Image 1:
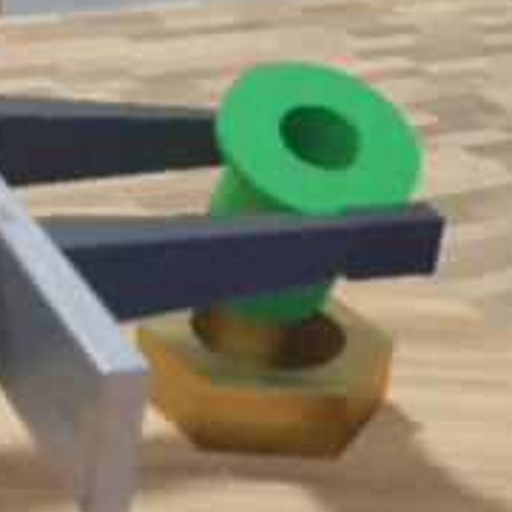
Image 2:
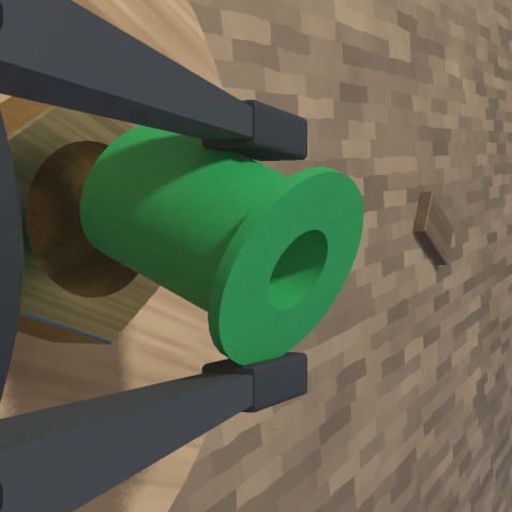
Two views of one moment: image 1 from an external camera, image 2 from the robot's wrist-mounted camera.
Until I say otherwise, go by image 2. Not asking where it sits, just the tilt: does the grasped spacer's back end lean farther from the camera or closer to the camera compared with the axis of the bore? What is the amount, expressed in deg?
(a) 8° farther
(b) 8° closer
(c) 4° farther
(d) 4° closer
d
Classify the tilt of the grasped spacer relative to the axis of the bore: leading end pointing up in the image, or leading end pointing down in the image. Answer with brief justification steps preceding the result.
Leading end at (147, 190)
30 mm back along its center line: (289, 265)
If it were straight, that would be at (307, 185)
The difference has a component of 78.8 px down in the image
At about 6.32 px/mm, that's 78.8 / 6.32 = 12.5 mm
Its back end leans asin(12.5 / 30) = 25° that way, so its leading end points up in the image
So: up
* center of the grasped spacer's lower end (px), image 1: (263, 262)
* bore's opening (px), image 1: (268, 330)
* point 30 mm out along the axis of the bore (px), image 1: (292, 168)
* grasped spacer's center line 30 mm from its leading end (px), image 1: (317, 144)
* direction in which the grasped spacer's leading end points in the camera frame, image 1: [-0.29, 0.70, 0.66]
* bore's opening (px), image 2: (96, 219)
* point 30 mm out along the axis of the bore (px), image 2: (250, 217)
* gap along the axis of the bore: 10.4 mm
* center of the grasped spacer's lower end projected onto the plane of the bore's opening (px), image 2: (96, 191)
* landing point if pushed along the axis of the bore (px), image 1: (255, 316)
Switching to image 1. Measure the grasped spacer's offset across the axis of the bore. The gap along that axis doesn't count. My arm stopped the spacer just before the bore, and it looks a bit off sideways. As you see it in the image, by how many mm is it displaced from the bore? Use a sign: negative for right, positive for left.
+2.5 mm
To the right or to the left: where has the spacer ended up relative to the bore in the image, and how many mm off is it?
To the left, 2.5 mm
